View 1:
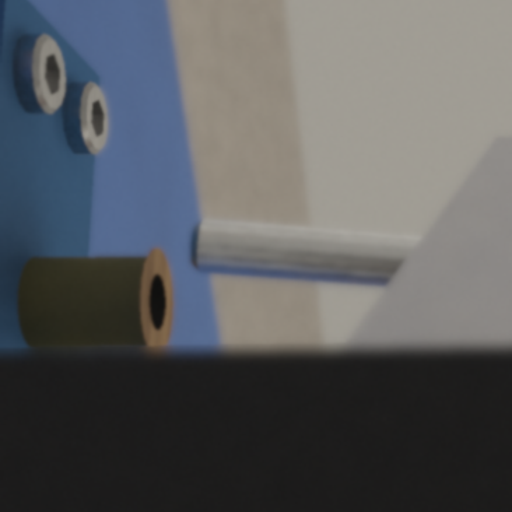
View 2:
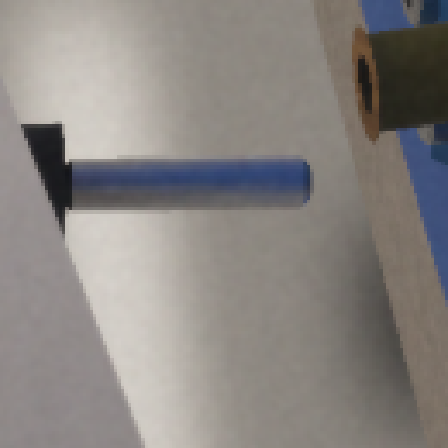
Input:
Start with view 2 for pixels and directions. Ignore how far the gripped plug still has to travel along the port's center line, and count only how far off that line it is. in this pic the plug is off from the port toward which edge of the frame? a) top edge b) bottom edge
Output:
b

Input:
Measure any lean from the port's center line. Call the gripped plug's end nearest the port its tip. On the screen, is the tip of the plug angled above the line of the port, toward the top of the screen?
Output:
No

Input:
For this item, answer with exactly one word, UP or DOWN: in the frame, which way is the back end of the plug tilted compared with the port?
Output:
UP

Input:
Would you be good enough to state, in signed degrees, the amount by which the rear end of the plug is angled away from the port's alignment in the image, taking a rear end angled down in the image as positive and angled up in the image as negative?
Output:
-7°

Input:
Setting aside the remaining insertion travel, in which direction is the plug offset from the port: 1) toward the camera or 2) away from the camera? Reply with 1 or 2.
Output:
2

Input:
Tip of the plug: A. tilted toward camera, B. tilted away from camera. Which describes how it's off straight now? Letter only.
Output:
B
